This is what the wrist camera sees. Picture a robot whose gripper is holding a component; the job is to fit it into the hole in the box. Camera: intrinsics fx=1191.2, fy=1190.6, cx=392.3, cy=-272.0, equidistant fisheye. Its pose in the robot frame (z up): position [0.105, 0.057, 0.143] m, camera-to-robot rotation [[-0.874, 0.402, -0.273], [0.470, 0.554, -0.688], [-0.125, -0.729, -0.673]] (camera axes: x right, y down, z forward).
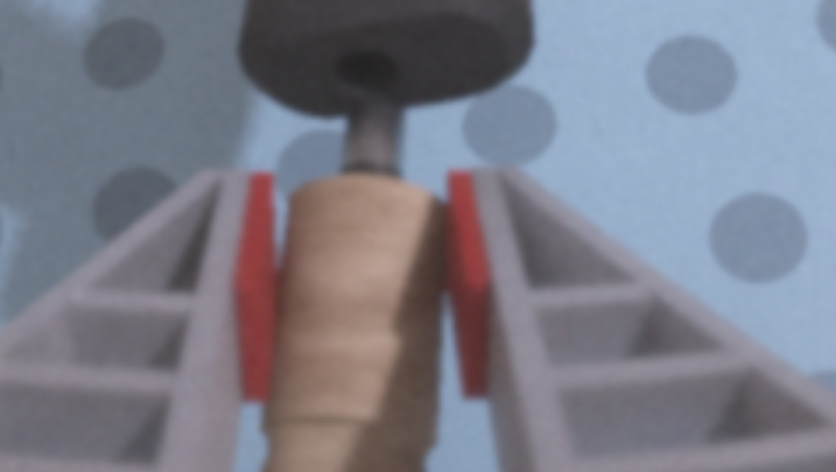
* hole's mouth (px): (366, 74)
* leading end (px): (376, 113)
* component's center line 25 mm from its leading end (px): (348, 434)
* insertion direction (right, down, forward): [0.03, -0.51, 0.86]
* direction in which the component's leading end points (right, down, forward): [0.07, -0.67, 0.74]
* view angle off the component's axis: 61 degrees
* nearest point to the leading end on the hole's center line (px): (365, 92)
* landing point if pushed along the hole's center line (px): (377, 95)
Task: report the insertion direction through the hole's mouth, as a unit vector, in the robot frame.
[-0.46, -0.86, -0.21]
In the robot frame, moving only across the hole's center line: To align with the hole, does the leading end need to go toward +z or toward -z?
+z
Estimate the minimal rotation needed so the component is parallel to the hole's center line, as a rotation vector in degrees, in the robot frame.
[9, -6, 4]
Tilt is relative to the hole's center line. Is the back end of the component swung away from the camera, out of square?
Yes
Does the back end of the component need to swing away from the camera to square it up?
No
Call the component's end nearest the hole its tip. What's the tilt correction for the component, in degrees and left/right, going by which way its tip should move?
2° left
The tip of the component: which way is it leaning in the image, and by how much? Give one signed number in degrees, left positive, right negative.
-2°
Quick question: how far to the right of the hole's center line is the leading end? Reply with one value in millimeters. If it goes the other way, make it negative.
1
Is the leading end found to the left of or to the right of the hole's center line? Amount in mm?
right, 1 mm
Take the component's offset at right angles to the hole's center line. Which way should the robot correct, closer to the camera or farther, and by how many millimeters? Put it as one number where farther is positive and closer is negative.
-2 mm
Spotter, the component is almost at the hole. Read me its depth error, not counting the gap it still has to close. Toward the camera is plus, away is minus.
-2 mm
